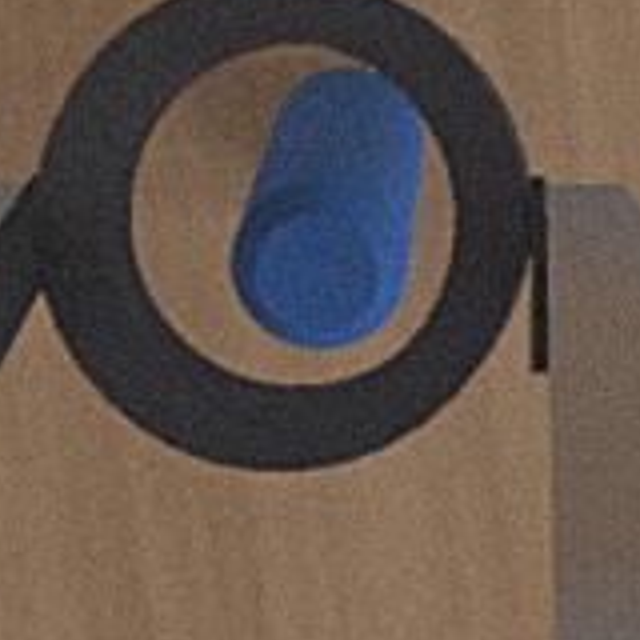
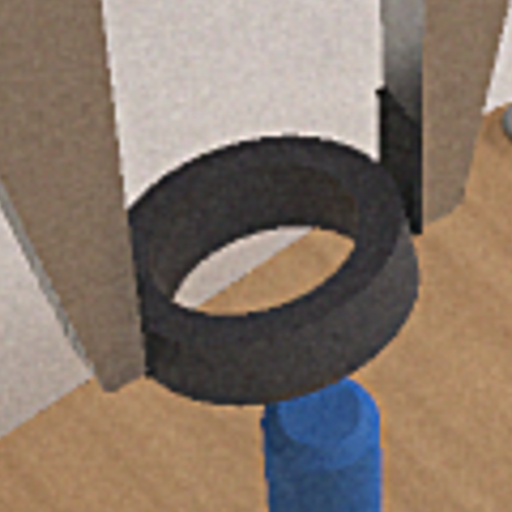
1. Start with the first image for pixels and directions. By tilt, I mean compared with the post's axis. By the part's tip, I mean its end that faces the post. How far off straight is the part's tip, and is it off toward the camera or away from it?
14°, away from the camera

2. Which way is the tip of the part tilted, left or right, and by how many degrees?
Right, 7 degrees

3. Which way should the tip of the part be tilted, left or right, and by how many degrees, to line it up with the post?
Left, 7 degrees

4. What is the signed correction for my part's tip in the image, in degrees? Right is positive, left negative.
-7°

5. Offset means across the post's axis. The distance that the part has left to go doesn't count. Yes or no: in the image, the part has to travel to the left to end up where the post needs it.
No

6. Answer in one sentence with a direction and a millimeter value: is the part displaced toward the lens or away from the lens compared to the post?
It is displaced 8 mm toward the lens.

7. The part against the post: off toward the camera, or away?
toward the camera

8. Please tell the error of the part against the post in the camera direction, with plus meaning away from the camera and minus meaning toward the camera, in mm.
-8 mm
